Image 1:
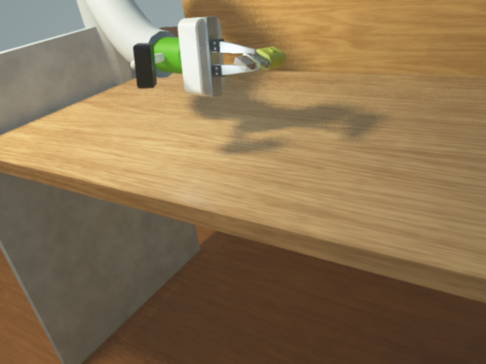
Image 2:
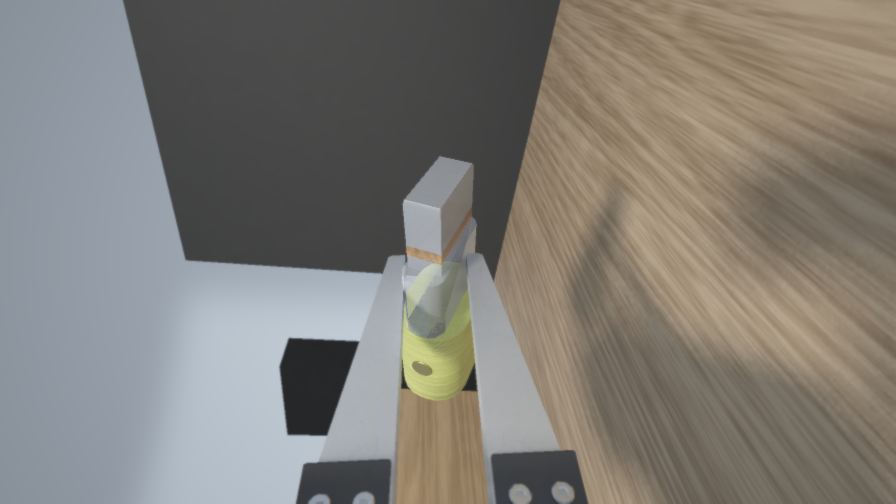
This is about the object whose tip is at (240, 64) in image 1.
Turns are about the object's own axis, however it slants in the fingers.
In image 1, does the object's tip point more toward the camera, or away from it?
toward
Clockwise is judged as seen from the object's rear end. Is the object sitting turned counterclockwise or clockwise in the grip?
counterclockwise
